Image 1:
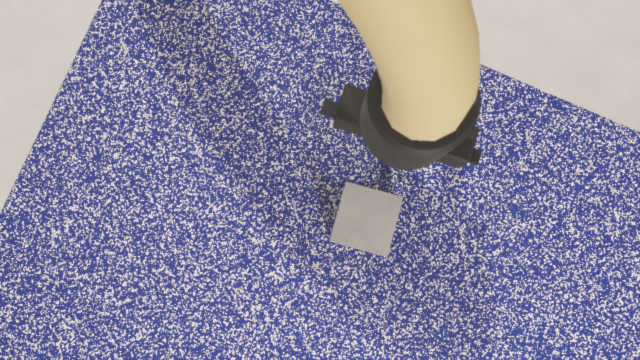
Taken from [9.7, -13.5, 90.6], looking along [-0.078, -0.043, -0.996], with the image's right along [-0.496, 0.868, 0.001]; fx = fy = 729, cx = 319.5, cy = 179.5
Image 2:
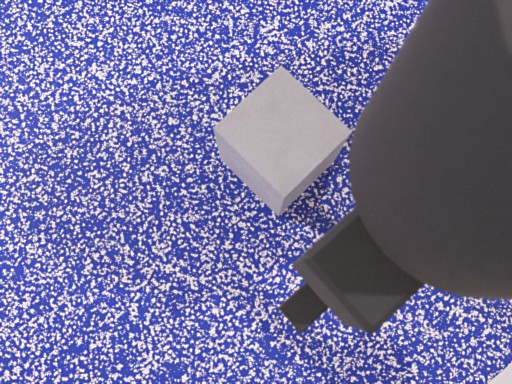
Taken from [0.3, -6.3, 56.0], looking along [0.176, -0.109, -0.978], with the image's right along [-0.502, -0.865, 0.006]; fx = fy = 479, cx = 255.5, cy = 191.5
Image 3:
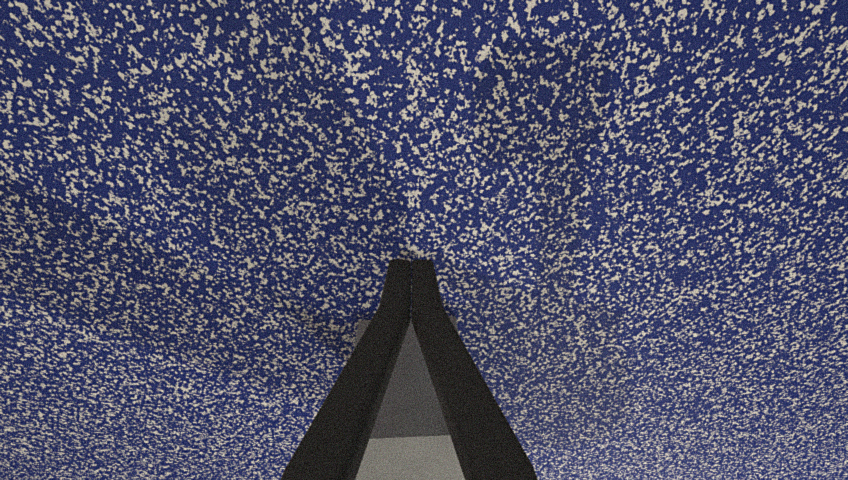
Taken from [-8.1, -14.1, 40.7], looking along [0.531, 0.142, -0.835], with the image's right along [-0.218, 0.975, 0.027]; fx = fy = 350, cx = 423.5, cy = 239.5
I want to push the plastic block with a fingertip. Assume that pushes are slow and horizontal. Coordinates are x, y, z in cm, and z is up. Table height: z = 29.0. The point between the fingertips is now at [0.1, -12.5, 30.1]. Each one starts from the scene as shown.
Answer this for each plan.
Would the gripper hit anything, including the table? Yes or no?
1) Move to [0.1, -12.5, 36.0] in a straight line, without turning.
No
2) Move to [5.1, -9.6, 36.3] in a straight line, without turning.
Yes
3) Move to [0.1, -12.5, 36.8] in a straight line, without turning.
No
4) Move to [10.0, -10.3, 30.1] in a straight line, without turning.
Yes
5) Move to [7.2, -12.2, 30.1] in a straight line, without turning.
Yes
